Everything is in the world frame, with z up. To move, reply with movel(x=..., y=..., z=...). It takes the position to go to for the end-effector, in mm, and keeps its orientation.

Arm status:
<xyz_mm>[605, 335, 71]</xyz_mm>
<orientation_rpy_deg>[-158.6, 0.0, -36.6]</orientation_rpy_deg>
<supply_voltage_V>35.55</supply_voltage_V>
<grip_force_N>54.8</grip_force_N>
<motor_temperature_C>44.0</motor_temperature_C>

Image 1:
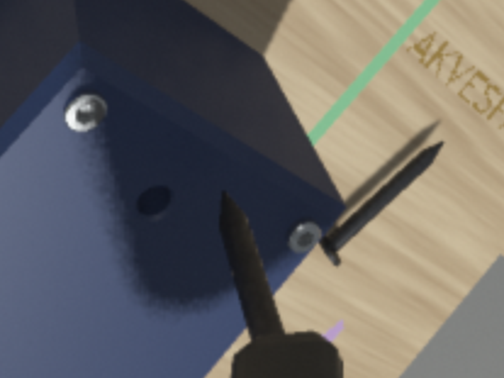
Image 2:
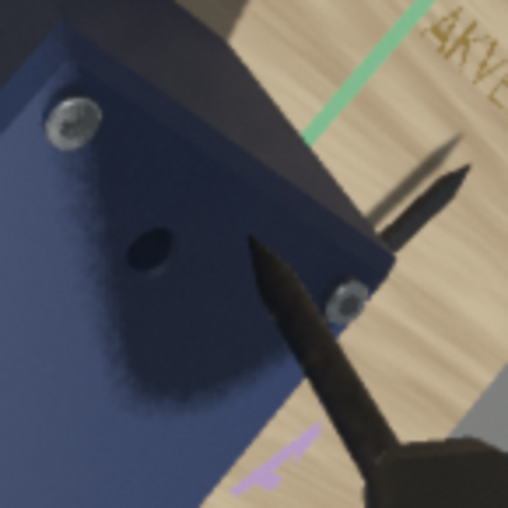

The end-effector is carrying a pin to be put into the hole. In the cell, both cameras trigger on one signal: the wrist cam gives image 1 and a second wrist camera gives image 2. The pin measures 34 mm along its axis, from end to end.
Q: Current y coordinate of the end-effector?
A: 335 mm
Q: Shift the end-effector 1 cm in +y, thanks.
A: movel(x=605, y=345, z=71)
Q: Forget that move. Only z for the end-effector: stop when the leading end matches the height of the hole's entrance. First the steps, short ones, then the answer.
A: Now at [605, 335, 71]
Move by [0, 0, -3]
x: 605 + 0 = 605
y: 335 + 0 = 335
z: 71 - 3 = 68
=> movel(x=605, y=335, z=68)
